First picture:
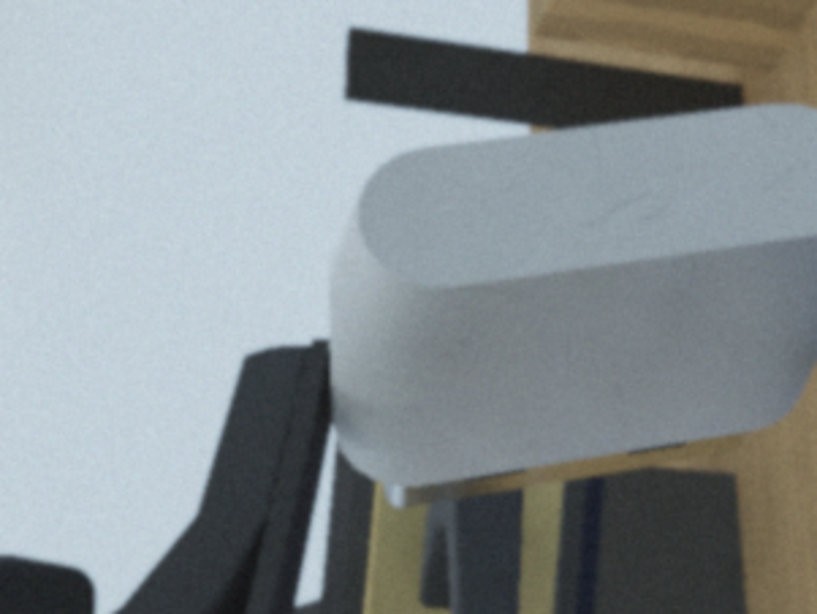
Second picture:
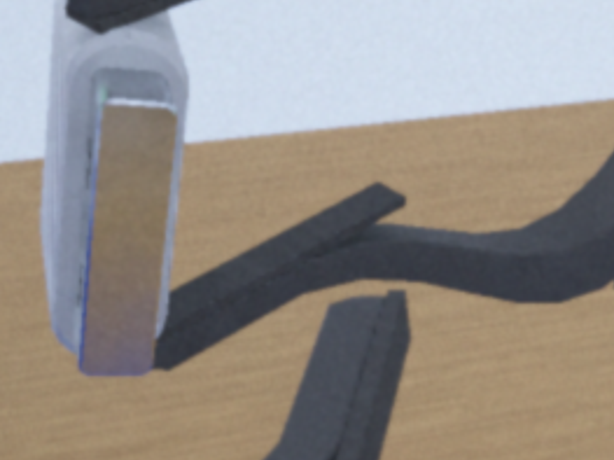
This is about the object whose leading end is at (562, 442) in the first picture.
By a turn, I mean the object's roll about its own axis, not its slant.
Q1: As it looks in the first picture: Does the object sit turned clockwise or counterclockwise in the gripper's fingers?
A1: counterclockwise
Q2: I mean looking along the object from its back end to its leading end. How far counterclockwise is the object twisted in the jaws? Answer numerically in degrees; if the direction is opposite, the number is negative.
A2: 12
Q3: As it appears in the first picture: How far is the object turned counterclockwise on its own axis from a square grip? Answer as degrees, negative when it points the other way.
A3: 12
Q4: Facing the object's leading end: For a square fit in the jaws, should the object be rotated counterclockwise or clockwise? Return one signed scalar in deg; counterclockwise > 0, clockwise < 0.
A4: 12
